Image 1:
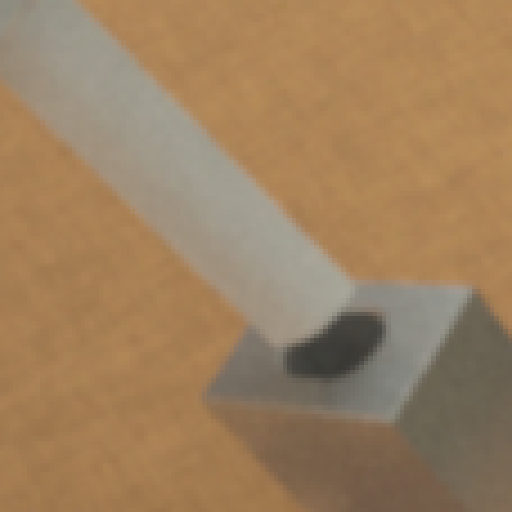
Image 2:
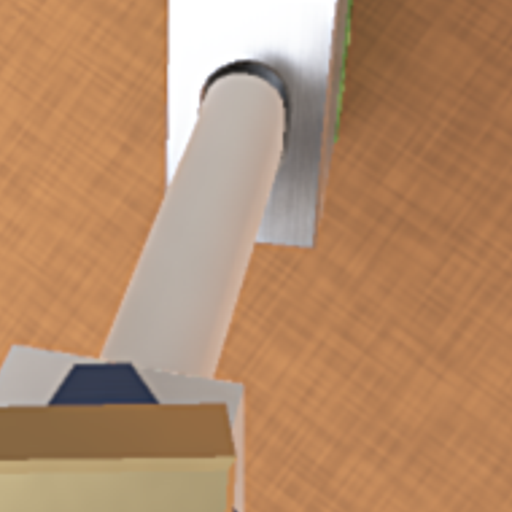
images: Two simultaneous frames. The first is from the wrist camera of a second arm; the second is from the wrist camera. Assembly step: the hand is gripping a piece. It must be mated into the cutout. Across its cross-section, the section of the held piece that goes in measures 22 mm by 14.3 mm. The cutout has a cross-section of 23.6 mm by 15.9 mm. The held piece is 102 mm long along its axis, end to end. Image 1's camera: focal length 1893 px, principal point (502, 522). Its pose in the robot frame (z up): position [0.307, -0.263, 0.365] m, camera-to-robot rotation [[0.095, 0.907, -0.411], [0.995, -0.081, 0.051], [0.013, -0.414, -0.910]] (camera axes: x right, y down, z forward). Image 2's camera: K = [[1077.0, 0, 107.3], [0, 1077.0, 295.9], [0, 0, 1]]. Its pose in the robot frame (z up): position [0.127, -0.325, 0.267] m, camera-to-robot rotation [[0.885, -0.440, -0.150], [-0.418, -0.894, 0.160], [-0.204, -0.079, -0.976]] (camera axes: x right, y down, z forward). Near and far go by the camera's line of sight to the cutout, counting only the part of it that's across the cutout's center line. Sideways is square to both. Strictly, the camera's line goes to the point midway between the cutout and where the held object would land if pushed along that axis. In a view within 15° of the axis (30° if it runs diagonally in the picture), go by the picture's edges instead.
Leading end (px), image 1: (312, 314)
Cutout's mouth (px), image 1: (331, 341)
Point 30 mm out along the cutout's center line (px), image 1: (235, 230)
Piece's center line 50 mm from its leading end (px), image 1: (106, 109)
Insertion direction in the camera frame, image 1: [0.48, 0.58, 0.66]
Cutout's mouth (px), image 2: (243, 124)
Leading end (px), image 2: (244, 125)
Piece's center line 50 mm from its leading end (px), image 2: (174, 323)
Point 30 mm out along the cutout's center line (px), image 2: (219, 187)
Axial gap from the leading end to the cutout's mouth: 9.1 mm
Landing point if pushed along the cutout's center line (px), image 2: (250, 108)
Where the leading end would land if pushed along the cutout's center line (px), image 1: (340, 347)
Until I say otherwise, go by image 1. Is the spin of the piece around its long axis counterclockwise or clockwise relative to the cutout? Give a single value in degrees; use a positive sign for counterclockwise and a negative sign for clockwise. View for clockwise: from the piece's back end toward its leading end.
0
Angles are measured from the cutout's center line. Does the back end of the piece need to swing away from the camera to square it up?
No
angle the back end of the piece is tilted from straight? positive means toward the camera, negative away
-16°
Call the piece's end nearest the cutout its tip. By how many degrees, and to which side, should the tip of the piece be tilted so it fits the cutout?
4° to the left
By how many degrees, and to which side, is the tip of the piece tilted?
4° to the right
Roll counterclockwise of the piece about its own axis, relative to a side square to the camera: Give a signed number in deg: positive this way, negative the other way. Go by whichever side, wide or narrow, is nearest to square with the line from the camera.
28
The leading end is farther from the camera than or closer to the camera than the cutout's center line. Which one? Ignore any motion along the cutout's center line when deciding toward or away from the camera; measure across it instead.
Closer
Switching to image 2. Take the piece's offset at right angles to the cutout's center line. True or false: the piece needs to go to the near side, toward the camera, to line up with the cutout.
False
